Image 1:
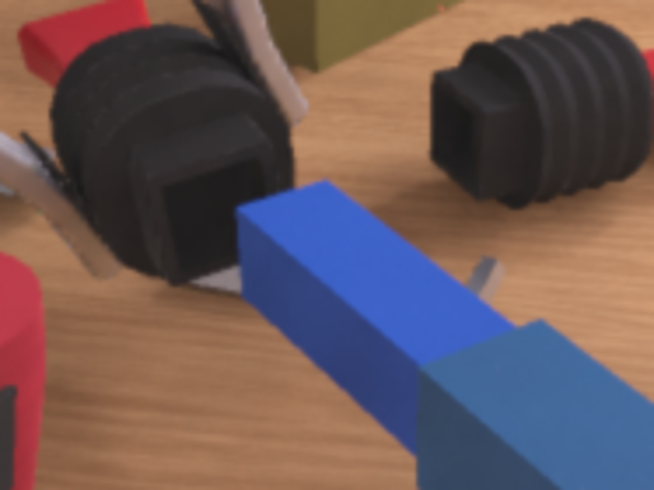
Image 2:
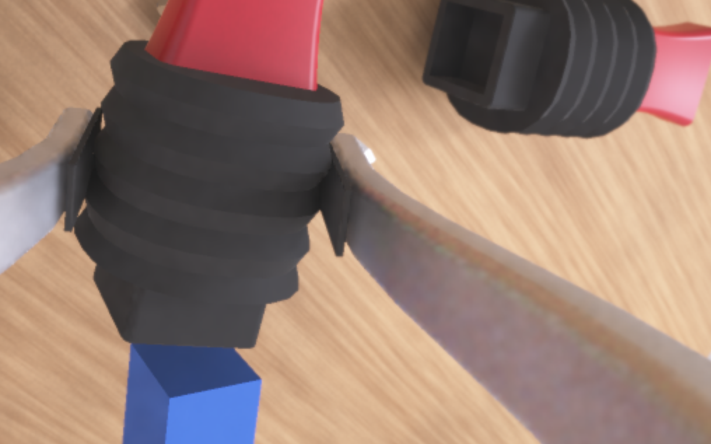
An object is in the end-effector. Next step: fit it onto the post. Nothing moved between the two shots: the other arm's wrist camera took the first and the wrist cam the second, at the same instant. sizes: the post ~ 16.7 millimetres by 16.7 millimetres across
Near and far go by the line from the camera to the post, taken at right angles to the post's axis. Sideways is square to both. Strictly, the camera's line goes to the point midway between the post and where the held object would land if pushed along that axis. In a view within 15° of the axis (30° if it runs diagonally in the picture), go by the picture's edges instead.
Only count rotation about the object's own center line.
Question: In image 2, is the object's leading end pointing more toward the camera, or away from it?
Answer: away

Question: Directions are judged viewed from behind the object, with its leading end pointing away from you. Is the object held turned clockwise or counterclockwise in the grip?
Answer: counterclockwise

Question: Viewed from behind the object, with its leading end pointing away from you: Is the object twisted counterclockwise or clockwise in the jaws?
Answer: counterclockwise
